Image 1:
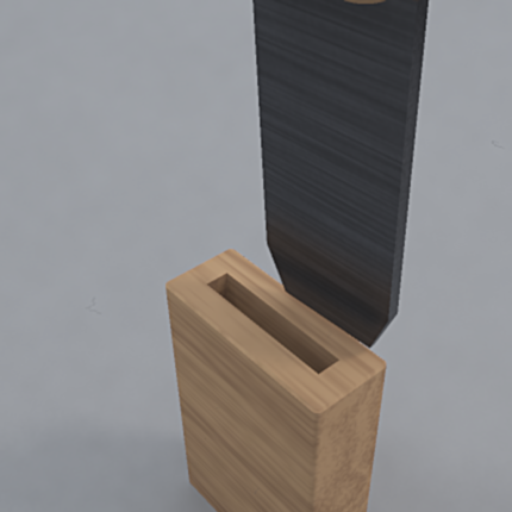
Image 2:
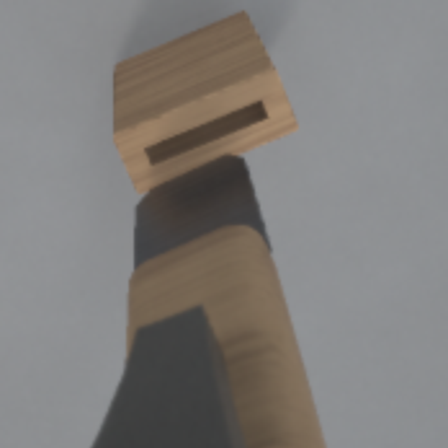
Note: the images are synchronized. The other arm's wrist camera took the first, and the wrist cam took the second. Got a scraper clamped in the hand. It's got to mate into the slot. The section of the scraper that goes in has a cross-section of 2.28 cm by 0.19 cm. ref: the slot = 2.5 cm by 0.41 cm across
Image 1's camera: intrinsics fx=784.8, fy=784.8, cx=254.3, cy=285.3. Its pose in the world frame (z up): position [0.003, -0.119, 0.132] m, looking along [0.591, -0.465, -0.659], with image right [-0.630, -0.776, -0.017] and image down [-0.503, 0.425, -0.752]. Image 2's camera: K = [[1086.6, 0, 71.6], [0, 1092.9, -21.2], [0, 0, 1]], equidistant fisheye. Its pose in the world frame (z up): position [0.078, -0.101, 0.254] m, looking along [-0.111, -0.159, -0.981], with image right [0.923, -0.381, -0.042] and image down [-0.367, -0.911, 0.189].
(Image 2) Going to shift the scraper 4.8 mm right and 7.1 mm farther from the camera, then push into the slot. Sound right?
No. That move goes the wrong way. Tilt the scraper's rear end 2.8° farther from the camera, pivoting on its leading end. Roll it 2.8° clockwise, as seen from its rear end. Shift the scraper 4.8 mm right and 7.1 mm closer to the camera. Then slide it straight in.

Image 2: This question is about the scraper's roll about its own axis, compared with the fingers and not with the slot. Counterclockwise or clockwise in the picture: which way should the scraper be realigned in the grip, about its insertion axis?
clockwise
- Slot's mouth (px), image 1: (269, 319)
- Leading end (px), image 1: (328, 317)
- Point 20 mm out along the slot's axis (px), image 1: (268, 208)
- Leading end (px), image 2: (189, 173)
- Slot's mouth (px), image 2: (206, 133)
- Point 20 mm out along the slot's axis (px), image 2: (214, 169)
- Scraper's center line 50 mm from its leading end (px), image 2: (202, 276)
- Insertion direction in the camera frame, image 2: [0.04, -0.19, 0.98]
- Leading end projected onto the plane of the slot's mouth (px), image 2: (189, 171)
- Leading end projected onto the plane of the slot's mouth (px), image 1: (327, 322)

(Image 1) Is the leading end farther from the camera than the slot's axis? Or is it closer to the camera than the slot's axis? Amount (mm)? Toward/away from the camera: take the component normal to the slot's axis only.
Closer, 0.2 mm
